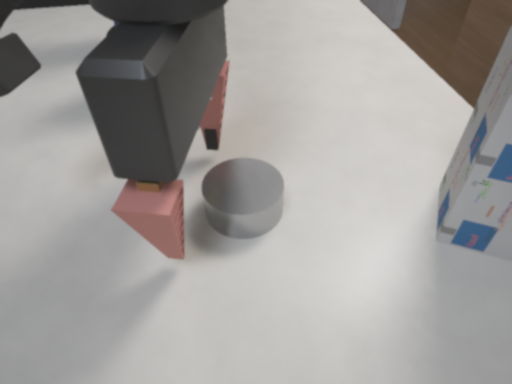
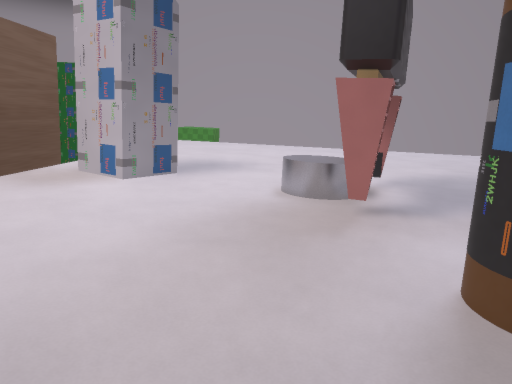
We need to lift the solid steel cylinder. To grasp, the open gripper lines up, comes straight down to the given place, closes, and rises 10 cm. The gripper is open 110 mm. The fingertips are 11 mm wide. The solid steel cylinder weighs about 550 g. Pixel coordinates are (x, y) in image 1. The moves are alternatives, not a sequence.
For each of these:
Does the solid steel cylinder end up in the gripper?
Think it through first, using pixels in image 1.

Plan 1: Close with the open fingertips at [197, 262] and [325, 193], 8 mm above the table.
Way in: clear.
The fingers overlap it by 17 mm from their tips.
They meet a corner or a slope.
That's too steep for friction to hold.
Answer: No

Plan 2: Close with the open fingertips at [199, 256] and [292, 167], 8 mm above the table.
Way in: clear.
The fingers overlap it by 17 mm from their tips.
Width at the pads: 58 mm
Once gripped, the pads press on it about 5° from head-on.
Weight: about 550 g
Center of mass: [243, 196], 8 mm horizontally from the middle of where it's gripped
The pads can hold that.
Answer: Yes

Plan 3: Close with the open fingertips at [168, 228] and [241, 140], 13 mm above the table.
Way in: clear.
The fingers overlap it by 13 mm from their tips.
They only catch its edge, so the first finger pushes it aside.
Answer: No
